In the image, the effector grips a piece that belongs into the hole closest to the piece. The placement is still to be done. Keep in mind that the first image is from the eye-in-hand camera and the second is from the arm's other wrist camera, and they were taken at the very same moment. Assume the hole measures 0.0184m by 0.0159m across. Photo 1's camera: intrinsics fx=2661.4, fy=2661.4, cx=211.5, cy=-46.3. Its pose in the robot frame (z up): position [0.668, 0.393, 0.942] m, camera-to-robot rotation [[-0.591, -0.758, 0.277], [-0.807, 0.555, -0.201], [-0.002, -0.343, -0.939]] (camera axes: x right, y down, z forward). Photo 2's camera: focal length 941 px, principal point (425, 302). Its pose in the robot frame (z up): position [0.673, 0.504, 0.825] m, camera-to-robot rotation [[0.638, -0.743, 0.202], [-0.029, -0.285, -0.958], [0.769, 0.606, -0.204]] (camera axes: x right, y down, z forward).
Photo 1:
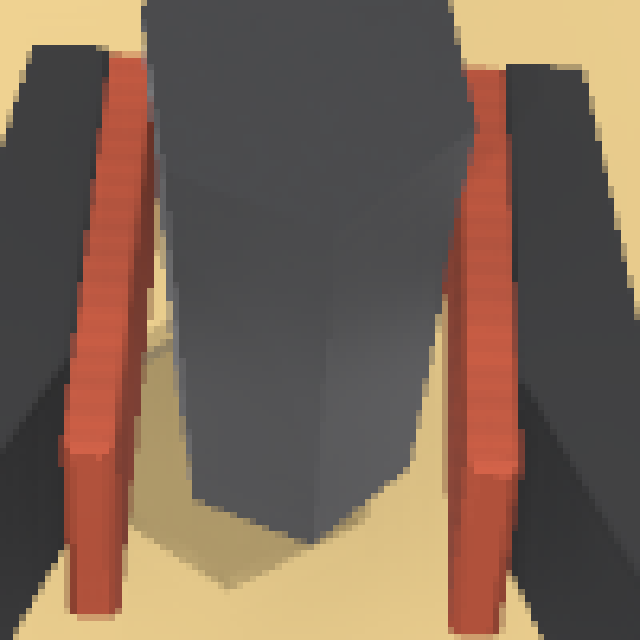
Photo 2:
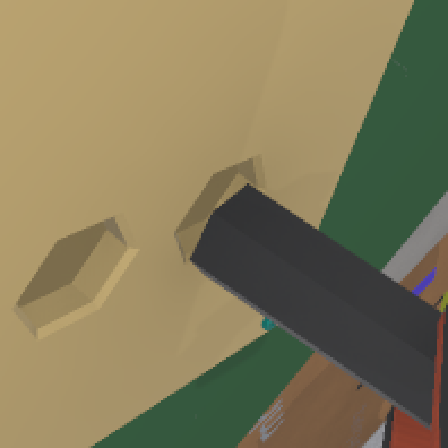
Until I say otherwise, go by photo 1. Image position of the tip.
(291, 422)
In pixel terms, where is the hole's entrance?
(236, 434)
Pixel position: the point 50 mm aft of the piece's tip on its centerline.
(303, 141)
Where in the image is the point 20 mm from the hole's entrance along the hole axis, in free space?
(239, 375)
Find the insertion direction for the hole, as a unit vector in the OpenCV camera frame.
[0.00, 0.34, 0.94]
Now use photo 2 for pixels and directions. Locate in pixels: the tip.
(225, 229)
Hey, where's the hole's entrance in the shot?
(222, 209)
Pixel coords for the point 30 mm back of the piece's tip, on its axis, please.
(385, 338)
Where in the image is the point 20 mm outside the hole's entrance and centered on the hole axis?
(322, 290)
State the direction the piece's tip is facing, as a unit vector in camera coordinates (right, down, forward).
[-0.82, -0.55, 0.14]
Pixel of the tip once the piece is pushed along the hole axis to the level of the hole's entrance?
(220, 225)
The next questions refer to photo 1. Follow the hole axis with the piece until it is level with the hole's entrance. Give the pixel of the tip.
(291, 424)
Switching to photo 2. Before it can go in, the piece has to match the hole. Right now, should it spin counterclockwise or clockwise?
clockwise
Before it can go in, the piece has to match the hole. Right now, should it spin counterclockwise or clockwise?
clockwise
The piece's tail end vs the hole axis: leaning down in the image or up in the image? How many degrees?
Up, 5 deg
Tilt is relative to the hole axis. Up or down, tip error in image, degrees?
Down 5°
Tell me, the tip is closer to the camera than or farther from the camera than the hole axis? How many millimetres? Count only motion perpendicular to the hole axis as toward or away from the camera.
Farther, 3.1 mm
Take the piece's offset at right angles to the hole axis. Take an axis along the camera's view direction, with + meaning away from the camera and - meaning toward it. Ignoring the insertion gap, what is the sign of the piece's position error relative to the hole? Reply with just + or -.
+
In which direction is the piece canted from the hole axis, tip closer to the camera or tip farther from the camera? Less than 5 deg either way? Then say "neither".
neither
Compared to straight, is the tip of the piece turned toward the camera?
Yes
